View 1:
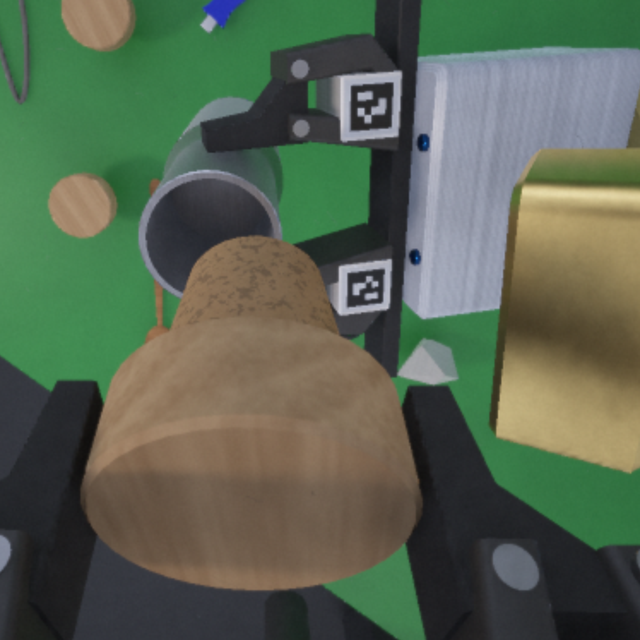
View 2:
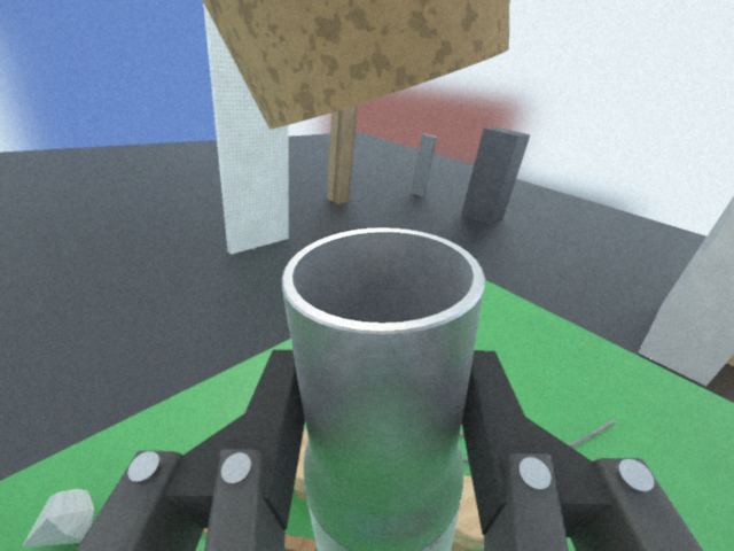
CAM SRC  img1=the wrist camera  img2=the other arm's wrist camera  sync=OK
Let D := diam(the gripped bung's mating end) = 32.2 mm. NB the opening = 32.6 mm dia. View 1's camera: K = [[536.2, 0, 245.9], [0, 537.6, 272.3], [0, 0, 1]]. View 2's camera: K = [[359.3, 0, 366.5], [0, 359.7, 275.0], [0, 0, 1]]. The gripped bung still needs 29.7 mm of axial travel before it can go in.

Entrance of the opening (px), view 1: [210, 242]
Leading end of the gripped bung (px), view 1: [255, 291]
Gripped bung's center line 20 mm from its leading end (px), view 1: [253, 368]
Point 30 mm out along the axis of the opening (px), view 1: [198, 295]
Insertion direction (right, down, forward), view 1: [0.02, -0.41, 0.91]
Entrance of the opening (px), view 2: [381, 267]
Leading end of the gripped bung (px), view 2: [382, 90]
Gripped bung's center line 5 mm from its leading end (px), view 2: [369, 39]
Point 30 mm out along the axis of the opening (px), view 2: [380, 81]
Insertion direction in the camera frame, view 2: [0.03, 0.86, 0.51]
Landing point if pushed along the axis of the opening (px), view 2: [383, 304]
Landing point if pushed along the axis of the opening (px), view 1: [255, 239]
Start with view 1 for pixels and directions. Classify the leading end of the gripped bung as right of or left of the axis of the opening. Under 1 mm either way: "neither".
Right
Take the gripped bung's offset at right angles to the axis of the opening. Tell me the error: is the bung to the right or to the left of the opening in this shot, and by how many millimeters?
To the right, 11 millimeters
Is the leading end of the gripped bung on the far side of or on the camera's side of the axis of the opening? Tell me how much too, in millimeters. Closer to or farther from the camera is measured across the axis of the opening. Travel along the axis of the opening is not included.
2 mm to the camera's side
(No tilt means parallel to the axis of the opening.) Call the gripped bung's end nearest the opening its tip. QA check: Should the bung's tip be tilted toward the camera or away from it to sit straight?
The tip should be tilted 15° away from the camera.
